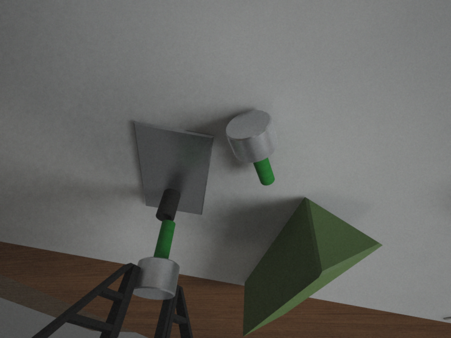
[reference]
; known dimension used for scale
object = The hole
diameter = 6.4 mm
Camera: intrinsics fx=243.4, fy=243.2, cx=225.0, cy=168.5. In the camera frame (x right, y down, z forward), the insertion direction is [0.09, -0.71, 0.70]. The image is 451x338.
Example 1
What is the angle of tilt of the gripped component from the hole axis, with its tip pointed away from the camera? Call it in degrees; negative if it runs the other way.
-2
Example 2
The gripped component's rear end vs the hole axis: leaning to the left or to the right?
right
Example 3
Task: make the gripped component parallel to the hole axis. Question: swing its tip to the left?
no
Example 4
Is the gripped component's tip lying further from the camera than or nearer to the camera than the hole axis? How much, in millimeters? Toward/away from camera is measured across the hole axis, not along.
4 mm nearer
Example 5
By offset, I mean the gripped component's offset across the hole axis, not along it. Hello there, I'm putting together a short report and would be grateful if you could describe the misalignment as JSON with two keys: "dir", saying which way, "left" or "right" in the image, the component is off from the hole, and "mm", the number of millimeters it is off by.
{"dir": "right", "mm": 2}
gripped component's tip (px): [168, 222]
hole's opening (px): [164, 217]
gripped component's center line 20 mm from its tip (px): [159, 266]
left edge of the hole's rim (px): [158, 215]
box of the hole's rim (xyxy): [158, 213, 171, 221]
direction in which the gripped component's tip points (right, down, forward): [0.05, -0.75, 0.66]
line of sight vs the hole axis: 59 deg
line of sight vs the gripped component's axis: 63 deg
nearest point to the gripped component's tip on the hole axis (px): [162, 224]
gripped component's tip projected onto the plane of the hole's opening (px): [171, 214]
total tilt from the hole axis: 4 deg
